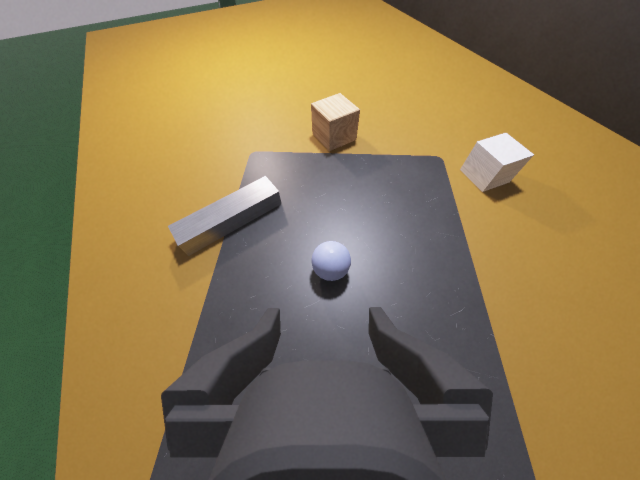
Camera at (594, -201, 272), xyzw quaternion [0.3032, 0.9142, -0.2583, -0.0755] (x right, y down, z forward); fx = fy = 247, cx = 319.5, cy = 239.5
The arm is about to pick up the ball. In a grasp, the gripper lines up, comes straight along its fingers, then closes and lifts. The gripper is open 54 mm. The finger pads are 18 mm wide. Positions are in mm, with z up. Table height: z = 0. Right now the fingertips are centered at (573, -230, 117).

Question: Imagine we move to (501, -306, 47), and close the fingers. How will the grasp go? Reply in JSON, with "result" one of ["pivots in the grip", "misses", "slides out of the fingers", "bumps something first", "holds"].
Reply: {"result": "slides out of the fingers"}

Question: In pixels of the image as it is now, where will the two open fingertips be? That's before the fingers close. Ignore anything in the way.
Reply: (310, 237) and (360, 236)

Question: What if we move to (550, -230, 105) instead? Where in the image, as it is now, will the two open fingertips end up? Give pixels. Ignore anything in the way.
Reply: (312, 305) and (391, 304)

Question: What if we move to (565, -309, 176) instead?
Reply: (200, 169) and (298, 168)

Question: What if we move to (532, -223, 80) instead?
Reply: (336, 307) and (406, 307)

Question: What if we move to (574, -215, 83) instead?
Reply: (296, 351) and (373, 350)

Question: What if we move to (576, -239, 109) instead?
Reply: (269, 315) and (352, 315)

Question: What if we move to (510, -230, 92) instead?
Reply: (354, 279) and (425, 278)

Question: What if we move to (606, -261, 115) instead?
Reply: (209, 314) and (294, 313)

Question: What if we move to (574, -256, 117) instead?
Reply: (257, 290) and (339, 289)
